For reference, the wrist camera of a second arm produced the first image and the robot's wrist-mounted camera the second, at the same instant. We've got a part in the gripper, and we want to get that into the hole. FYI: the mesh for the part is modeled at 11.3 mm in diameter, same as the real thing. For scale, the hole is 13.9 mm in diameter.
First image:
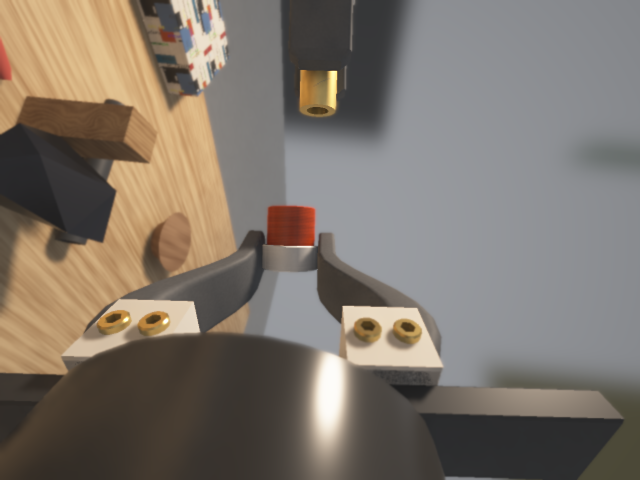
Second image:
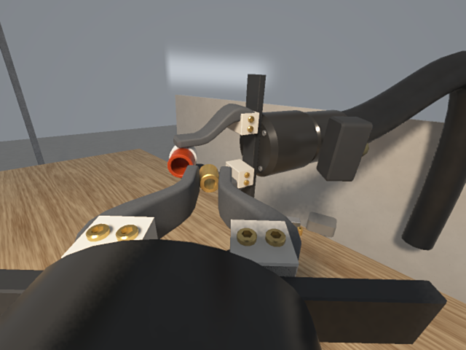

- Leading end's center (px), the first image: (317, 110)
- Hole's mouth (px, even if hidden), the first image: (291, 207)
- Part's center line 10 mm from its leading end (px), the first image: (318, 77)
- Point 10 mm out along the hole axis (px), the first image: (292, 182)
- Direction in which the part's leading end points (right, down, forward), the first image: [-0.03, 0.99, 0.10]
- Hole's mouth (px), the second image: (180, 166)
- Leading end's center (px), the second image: (208, 172)
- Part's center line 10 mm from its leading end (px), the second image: (209, 180)
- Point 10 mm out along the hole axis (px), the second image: (177, 172)
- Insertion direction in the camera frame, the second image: [-0.07, -0.45, 0.89]
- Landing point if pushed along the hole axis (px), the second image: (210, 155)
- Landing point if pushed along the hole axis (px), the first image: (314, 202)

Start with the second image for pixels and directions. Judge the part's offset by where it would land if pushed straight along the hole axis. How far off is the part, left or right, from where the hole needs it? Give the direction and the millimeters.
18.9 mm right

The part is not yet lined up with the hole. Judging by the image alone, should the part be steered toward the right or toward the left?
Toward the left

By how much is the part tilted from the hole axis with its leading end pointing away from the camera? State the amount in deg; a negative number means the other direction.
1

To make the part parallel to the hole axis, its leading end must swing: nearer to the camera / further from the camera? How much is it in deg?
1° nearer

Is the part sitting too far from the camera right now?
No

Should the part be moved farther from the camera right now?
Yes

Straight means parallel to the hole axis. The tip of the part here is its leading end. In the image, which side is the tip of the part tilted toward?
Left
